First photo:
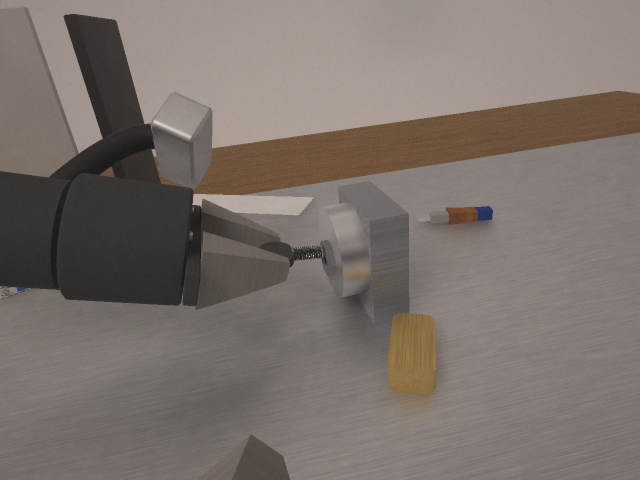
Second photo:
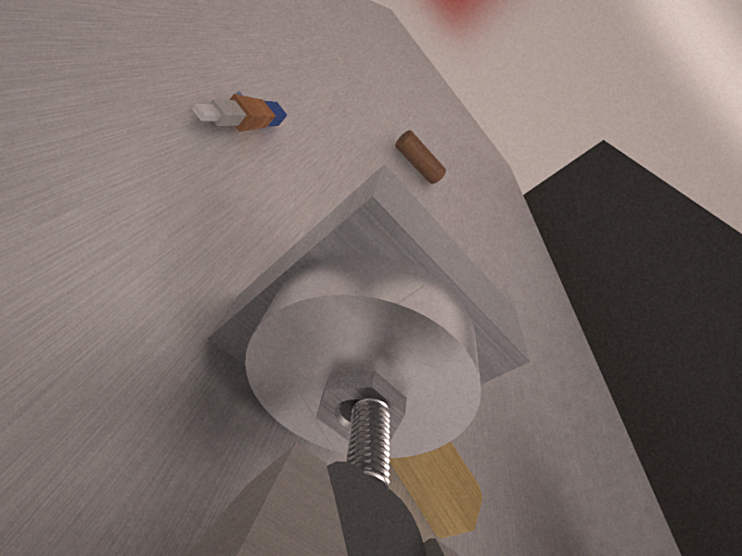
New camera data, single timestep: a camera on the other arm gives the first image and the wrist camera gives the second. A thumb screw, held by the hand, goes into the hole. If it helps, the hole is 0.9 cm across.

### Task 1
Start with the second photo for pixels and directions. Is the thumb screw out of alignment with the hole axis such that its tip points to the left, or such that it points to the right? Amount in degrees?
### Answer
left, 4°
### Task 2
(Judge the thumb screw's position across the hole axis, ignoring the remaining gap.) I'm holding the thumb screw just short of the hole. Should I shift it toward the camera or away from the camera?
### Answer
I should shift it away from the camera.
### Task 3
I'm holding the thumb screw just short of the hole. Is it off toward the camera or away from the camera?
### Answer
It's off toward the camera.
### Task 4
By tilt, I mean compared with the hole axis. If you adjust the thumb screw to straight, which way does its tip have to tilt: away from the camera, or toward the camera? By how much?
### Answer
Toward the camera, 6 degrees
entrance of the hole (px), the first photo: (324, 258)
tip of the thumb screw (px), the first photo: (321, 251)
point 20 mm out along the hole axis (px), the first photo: (288, 266)
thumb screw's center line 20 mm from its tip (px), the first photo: (285, 254)
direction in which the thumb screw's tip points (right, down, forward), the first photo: [0.97, -0.07, 0.23]
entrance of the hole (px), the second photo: (359, 416)
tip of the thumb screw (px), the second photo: (371, 410)
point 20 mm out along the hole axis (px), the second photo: (339, 513)
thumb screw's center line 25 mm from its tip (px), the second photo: (362, 540)
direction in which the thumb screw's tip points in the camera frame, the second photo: [0.05, -0.48, 0.88]
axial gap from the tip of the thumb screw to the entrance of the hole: 0.9 mm
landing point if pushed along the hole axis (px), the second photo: (371, 407)
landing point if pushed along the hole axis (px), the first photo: (323, 251)
